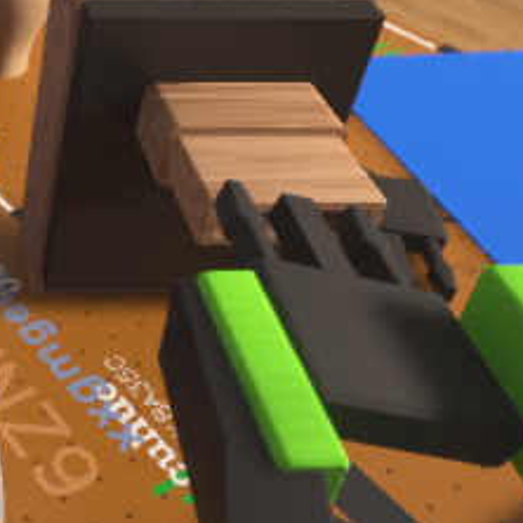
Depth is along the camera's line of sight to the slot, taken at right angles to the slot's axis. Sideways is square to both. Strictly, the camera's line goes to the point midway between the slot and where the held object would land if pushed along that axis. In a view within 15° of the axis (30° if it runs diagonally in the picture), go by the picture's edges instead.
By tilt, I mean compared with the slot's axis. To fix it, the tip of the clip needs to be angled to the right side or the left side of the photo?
It needs to be angled to the left side.

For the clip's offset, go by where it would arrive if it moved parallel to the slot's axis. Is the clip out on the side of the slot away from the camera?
No

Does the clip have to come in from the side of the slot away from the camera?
No

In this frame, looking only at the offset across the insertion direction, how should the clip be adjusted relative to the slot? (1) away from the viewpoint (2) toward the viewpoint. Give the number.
1

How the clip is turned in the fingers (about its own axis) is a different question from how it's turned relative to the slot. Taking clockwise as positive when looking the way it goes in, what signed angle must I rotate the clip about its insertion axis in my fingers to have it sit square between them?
-15°

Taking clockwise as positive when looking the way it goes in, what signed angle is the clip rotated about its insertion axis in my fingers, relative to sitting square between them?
15°

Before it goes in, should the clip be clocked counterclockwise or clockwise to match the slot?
counterclockwise

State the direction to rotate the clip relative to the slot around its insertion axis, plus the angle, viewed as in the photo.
counterclockwise, 13°
